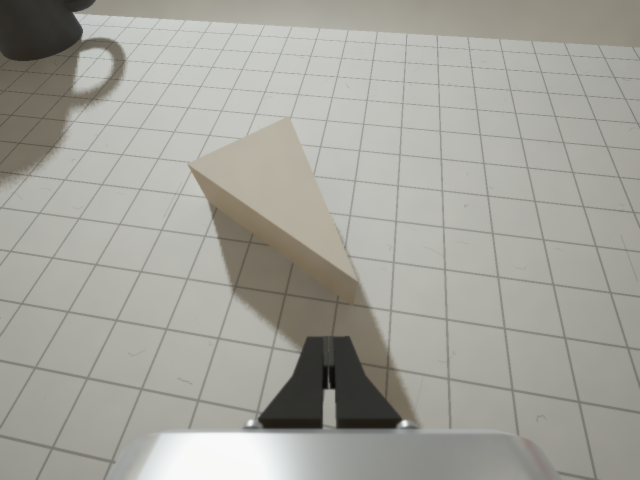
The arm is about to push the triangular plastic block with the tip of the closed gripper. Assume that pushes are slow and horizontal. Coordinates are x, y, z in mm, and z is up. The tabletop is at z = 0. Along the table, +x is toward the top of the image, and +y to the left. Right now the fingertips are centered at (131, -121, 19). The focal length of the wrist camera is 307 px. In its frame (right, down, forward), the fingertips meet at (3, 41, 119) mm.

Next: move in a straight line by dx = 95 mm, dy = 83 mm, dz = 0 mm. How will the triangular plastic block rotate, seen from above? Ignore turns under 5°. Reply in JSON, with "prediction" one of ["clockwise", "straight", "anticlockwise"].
{"prediction": "straight"}

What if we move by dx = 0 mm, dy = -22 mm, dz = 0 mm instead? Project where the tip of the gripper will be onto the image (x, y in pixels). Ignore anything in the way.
(385, 346)

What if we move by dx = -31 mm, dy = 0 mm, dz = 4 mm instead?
(329, 442)

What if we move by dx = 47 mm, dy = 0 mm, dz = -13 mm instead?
(327, 253)
